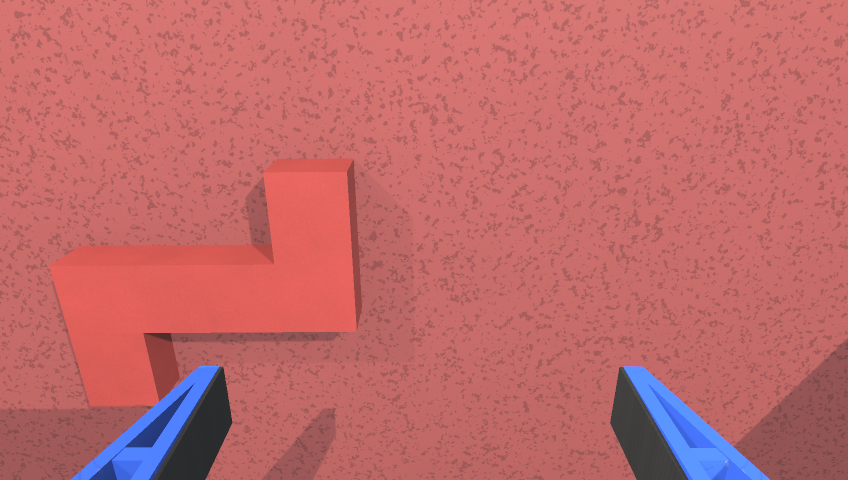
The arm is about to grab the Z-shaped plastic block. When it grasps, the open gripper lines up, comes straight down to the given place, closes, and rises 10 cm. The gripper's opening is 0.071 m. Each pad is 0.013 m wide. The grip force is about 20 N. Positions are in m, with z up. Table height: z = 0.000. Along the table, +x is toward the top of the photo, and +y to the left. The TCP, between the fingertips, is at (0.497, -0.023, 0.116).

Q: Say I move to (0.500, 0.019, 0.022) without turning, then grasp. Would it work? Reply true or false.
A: false

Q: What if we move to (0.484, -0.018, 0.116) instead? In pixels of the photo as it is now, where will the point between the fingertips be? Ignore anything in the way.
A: (400, 448)

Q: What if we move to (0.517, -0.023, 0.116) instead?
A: (421, 298)

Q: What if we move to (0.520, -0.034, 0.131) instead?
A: (504, 327)

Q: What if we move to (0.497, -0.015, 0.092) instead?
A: (387, 328)
